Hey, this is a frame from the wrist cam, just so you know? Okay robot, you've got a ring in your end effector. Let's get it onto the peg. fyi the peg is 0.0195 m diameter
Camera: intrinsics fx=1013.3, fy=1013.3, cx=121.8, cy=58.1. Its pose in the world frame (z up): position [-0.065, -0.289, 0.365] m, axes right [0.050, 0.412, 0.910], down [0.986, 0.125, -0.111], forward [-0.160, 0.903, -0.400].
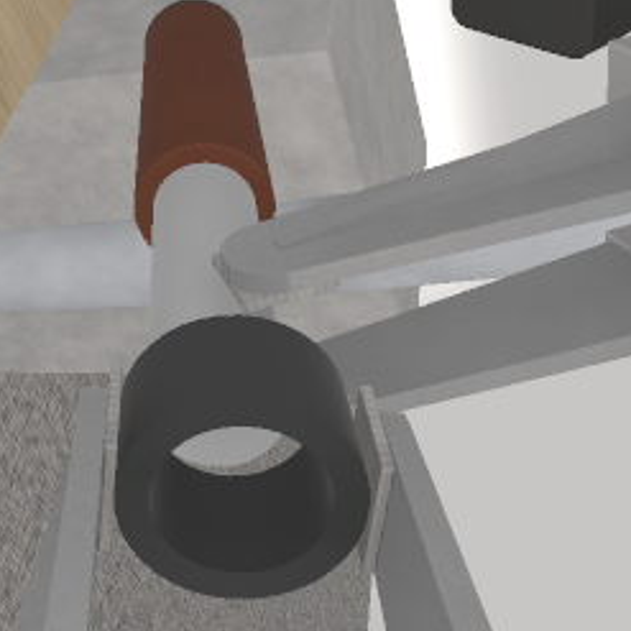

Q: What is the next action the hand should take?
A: Shift the ring 1.9 mm left and 5.7 mm away from the camera. Then slide it straight on.

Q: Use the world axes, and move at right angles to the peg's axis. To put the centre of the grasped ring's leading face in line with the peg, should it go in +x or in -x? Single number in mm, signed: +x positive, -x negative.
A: 5.0

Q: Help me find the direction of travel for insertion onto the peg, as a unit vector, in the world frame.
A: [-0.48, 0.82, -0.30]

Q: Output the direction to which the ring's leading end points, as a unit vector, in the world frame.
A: [-0.48, 0.82, -0.30]

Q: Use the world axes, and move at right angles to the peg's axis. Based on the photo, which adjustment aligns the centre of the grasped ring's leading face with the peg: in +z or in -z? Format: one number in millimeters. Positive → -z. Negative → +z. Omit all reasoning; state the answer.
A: 2.7
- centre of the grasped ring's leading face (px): (232, 410)
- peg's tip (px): (218, 409)
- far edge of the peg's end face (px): (222, 466)
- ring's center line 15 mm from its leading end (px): (240, 497)
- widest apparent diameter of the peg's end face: 143 px
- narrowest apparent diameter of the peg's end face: 117 px
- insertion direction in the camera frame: [0.04, -0.34, 0.94]
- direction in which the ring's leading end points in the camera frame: [0.04, -0.34, 0.94]
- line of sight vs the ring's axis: 38.9°
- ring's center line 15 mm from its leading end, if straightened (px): (240, 497)
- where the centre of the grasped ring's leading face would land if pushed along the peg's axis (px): (229, 373)
